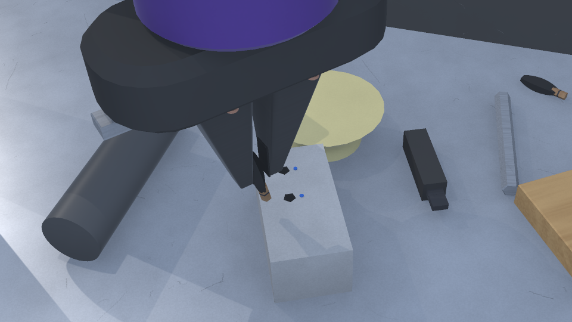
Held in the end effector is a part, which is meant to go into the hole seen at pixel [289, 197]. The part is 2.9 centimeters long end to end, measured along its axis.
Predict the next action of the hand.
Swing the part's top 11 deg to the right, pivoting on its lower end. Roll it 6 deg anticlockwise, as seen from its top. Move the part 10.5 mm to the right and 5.7 mm further from the camera. Then push it straight in.

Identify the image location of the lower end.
(266, 198)

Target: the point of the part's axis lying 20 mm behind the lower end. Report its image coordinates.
(255, 167)

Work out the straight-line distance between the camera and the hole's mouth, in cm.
33.6 cm

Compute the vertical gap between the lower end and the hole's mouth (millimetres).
6.7 mm

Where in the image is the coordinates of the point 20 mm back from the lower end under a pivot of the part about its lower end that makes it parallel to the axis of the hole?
(263, 166)

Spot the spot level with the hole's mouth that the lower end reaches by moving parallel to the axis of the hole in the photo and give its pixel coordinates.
(267, 208)
